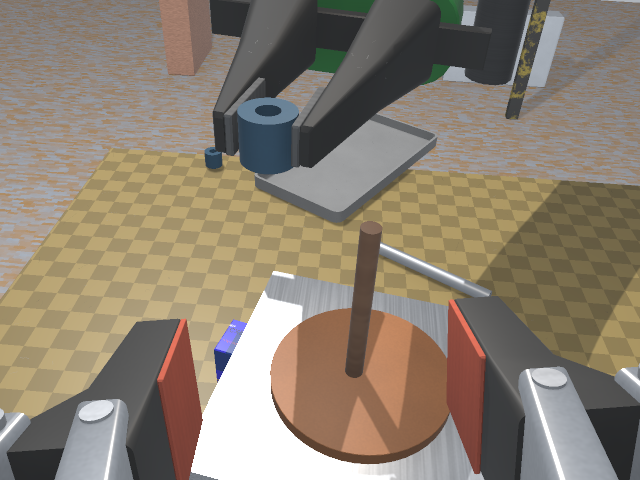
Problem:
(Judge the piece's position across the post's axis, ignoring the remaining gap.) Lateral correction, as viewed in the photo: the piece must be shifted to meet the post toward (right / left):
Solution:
Right
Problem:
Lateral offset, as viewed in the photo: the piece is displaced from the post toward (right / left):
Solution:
Left
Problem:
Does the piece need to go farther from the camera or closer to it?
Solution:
Closer to the camera, by 8.7 mm.
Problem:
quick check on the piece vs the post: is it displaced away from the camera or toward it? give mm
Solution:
away from the camera, 8.7 mm
